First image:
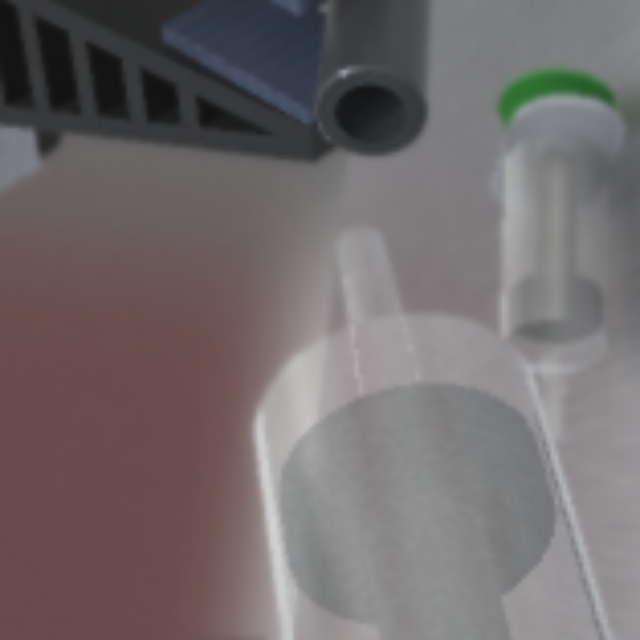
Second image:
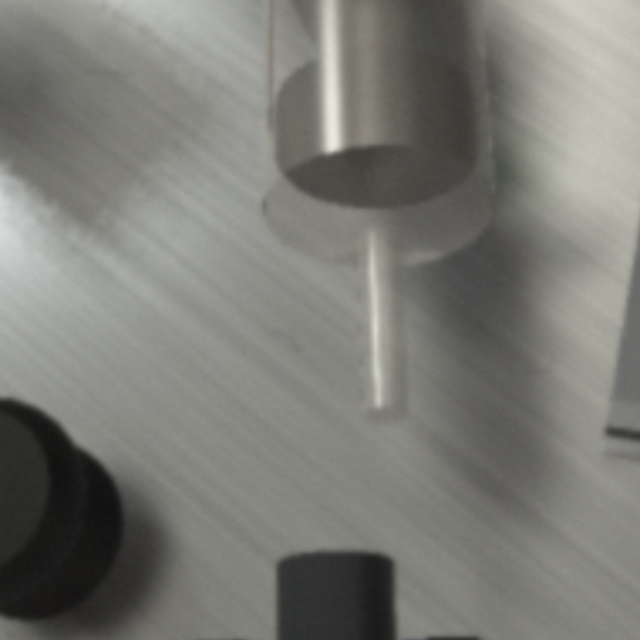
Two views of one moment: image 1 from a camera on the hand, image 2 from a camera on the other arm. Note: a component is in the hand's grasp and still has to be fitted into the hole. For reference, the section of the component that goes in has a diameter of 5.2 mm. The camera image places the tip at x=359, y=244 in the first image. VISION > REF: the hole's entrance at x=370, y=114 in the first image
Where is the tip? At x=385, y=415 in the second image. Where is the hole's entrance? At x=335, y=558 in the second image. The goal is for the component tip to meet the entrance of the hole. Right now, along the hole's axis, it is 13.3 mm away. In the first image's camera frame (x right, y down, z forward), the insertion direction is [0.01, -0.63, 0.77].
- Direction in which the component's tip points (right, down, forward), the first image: [-0.19, -0.62, 0.76]
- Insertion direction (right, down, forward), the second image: [0.02, 0.95, -0.32]
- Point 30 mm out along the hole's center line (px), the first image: x=352, y=329

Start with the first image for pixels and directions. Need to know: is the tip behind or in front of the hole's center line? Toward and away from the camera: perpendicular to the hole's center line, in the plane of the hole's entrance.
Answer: Behind

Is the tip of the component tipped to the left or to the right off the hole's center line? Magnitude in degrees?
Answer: 11 degrees left
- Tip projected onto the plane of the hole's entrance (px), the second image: x=389, y=556
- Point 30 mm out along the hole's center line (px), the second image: x=331, y=250
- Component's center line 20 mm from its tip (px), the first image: x=392, y=397
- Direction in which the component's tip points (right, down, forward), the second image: [0.02, 0.87, -0.49]
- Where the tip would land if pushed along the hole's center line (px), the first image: x=367, y=155
